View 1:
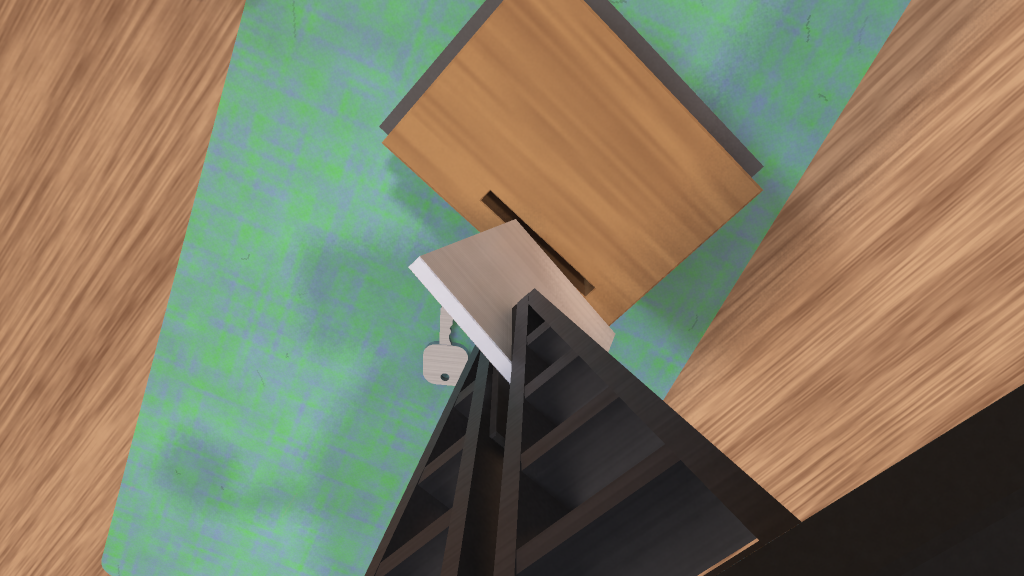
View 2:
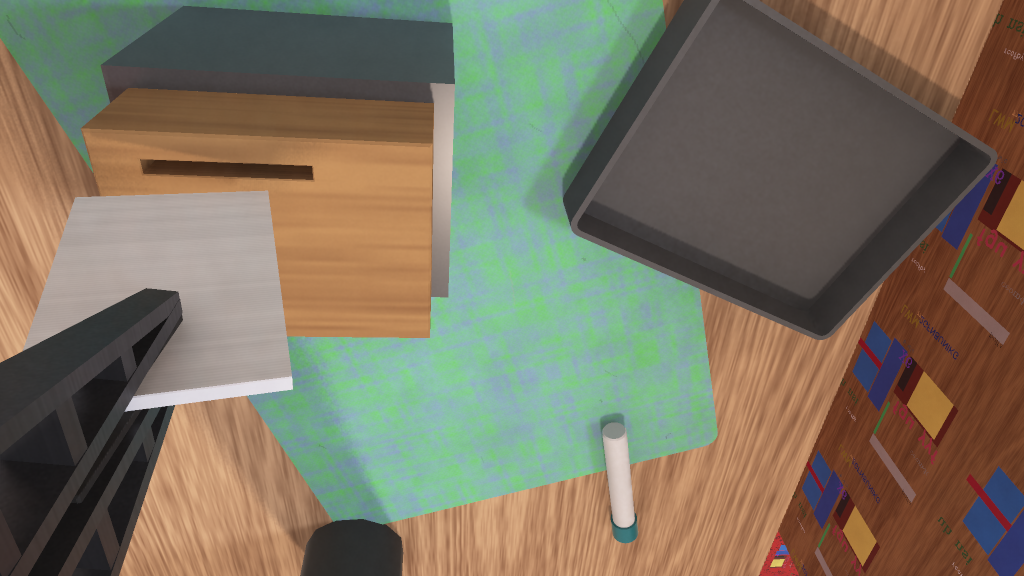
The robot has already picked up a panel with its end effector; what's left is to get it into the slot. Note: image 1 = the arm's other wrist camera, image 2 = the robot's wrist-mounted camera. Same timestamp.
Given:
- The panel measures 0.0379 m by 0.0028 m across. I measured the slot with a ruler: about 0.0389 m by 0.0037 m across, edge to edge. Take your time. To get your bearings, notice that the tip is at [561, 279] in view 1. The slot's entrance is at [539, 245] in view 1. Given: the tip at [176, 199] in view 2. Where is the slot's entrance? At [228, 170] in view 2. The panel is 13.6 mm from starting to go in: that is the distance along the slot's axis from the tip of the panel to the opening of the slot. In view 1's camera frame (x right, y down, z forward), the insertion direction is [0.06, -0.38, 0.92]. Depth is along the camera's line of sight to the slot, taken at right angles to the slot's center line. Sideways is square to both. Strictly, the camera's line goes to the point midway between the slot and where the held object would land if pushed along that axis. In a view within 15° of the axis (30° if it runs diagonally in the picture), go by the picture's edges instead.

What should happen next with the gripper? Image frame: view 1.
Tilt the panel's tail end 10° to the right and 10° further from the camera, pivoting on its tip. Roll it 3° anticlockwise, as seen from its tail end. Shift the panel 6.2 mm to the left and 4.3 mm nearer to the camera. Then push it straight in.
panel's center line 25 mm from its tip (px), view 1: [541, 300]
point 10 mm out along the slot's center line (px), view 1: [537, 257]
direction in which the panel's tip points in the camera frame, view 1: [0.24, -0.19, 0.95]
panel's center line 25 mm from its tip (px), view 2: [171, 258]
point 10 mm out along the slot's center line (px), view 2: [216, 189]
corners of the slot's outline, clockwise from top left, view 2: [139, 159], [311, 166], [313, 180], [142, 174]
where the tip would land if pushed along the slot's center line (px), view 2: [195, 172]
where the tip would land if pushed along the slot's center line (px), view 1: [561, 261]

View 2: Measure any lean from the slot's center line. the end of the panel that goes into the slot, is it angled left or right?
left
